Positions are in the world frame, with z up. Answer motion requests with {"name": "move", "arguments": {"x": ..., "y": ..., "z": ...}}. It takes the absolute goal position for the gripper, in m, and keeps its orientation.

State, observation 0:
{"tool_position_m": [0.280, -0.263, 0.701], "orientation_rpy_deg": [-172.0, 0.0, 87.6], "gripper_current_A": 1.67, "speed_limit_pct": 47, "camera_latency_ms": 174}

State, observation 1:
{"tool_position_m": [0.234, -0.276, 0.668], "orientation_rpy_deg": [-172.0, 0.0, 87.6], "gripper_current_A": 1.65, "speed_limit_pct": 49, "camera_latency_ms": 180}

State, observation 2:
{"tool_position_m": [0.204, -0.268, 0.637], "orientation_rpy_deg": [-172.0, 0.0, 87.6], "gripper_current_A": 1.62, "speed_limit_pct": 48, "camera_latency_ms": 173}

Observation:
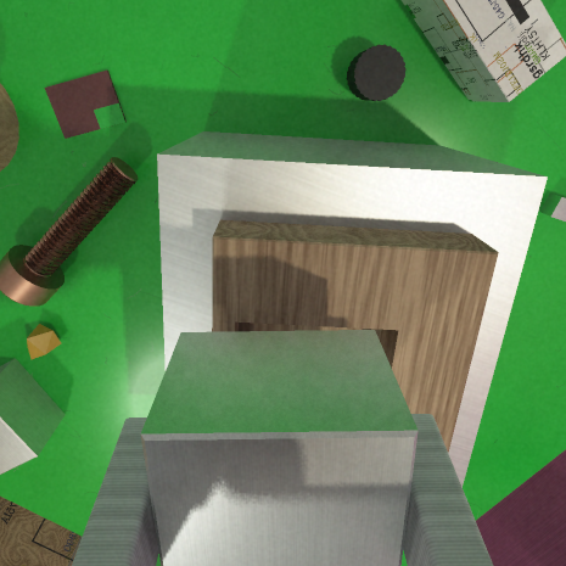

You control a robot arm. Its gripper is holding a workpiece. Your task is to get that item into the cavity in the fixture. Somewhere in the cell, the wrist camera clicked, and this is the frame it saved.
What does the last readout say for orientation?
[-172.0, 0.0, 87.6]
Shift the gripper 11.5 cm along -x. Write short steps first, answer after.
Now at [0.204, -0.268, 0.637]
Move by [-0.115, 0.000, 0.000]
x: 0.204 - 0.115 = 0.089
y: -0.268 + 0.000 = -0.268
z: 0.637 + 0.000 = 0.637
=> {"name": "move", "arguments": {"x": 0.089, "y": -0.268, "z": 0.637}}
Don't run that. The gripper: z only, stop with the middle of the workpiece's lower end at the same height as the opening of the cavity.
{"name": "move", "arguments": {"x": 0.204, "y": -0.268, "z": 0.615}}
